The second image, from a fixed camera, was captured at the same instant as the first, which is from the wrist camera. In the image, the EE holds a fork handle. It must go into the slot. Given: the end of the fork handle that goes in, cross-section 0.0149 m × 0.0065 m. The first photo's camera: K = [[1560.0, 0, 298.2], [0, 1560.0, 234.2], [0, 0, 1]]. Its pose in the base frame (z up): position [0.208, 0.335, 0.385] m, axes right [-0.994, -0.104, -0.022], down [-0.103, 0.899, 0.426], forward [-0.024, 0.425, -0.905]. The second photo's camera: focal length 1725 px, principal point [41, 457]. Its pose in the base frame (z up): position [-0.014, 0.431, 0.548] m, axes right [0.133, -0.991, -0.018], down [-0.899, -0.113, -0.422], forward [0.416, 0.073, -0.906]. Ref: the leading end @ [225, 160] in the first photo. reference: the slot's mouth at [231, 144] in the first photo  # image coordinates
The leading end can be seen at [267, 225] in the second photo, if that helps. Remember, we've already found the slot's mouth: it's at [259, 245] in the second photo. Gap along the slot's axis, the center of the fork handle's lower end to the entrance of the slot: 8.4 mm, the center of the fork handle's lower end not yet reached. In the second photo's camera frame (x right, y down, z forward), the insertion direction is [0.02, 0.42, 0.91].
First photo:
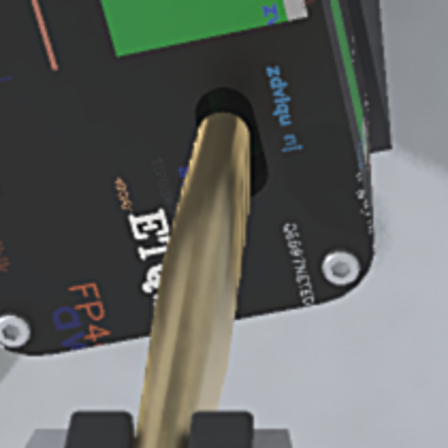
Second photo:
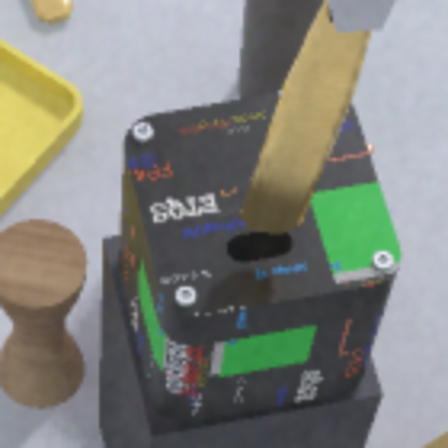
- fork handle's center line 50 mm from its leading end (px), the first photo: [197, 304]
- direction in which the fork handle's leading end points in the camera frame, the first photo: [0.01, -0.33, 0.94]

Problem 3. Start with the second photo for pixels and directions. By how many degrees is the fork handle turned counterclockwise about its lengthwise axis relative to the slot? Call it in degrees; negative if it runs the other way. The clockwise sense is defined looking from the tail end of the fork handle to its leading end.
-13

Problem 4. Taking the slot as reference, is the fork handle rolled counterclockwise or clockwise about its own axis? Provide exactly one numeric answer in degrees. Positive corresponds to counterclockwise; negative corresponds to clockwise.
-13
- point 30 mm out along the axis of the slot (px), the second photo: [272, 174]

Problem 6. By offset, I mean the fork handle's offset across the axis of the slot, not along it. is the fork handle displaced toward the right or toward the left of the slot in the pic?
toward the right
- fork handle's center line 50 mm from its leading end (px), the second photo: [315, 99]
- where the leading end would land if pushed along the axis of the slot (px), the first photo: [229, 136]
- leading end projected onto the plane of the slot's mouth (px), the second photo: [264, 244]

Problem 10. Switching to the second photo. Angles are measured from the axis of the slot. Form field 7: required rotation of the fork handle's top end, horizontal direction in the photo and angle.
Left, 6°
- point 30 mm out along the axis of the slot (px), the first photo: [216, 239]

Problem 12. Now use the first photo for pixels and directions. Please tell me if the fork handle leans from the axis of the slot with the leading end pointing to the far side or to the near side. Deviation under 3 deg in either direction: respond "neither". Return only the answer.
far side

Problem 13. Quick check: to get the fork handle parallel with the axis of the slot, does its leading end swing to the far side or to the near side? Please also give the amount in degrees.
near side, 6 deg
